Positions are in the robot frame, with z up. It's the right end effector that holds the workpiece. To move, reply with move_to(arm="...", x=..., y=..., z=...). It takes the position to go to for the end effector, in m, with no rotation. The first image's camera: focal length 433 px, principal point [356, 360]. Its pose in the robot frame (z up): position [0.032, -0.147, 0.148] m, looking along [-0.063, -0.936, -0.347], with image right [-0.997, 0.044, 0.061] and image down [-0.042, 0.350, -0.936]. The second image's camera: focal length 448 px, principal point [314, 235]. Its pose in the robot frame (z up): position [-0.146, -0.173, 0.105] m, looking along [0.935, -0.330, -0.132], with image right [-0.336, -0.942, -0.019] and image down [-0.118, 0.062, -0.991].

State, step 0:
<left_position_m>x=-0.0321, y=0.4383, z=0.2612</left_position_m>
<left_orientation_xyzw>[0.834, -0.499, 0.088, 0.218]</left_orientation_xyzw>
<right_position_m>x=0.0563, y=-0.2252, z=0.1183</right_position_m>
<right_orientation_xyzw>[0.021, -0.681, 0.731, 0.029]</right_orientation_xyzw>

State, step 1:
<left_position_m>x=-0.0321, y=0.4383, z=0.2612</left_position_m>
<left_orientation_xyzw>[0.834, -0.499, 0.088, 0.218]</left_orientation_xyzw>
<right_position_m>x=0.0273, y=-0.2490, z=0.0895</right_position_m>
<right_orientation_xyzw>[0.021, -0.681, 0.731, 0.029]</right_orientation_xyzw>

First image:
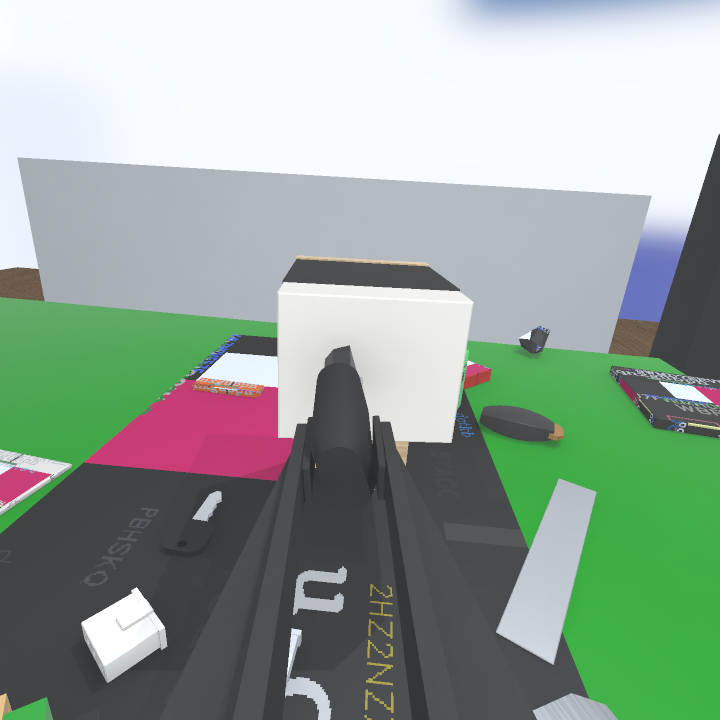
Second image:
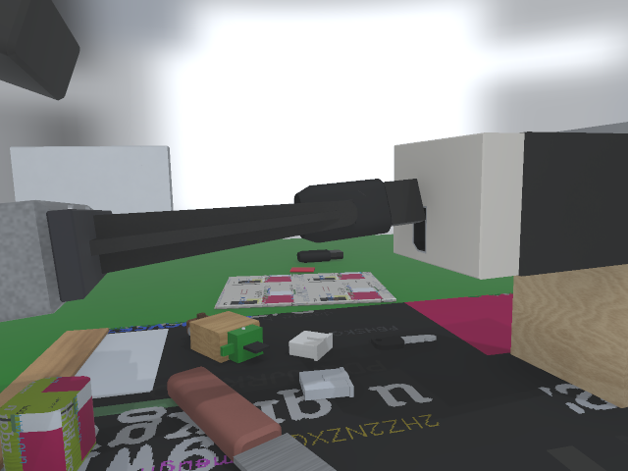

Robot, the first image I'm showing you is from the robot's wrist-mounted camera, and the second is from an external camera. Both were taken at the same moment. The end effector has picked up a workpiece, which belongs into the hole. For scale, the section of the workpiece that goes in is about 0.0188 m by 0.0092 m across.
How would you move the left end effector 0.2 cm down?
move_to(arm="left", x=-0.0321, y=0.4383, z=0.2592)

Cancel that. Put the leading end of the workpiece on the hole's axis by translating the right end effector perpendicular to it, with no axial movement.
move_to(arm="right", x=0.0260, y=-0.2490, z=0.0774)
